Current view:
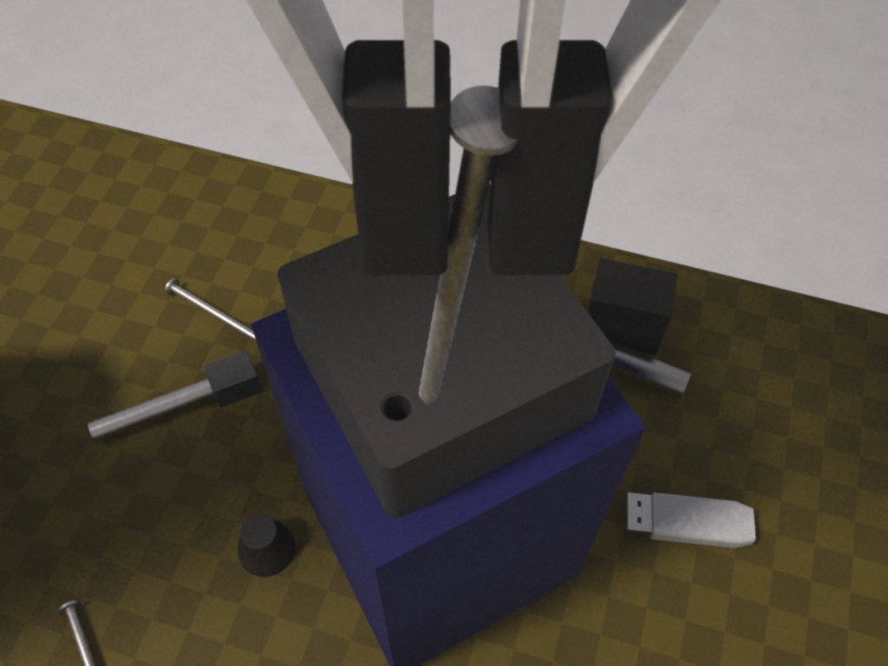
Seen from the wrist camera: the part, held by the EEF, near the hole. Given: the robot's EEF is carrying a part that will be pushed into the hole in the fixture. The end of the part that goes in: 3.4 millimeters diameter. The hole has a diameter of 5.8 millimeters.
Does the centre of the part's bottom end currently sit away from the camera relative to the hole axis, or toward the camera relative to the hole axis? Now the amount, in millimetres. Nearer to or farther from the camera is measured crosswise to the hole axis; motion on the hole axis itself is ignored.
Toward, 15.0 mm
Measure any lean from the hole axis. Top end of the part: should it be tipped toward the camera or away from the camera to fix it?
away
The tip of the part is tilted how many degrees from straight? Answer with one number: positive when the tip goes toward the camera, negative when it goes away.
-6.8°
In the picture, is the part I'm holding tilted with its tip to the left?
Yes
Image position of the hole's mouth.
(397, 406)
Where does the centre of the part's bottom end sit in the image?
(426, 403)
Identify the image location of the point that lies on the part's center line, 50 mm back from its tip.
(458, 255)
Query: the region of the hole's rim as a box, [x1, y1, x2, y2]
[383, 394, 411, 419]
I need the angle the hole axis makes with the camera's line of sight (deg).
27.4°
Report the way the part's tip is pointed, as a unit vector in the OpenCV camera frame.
[-0.09, 0.43, 0.90]
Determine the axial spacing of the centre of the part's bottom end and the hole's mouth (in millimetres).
29.4 mm
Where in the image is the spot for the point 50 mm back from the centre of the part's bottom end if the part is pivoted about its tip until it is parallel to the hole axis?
(423, 216)
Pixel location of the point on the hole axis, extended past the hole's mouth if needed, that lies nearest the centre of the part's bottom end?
(391, 331)
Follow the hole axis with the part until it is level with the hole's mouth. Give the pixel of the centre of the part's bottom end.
(428, 472)
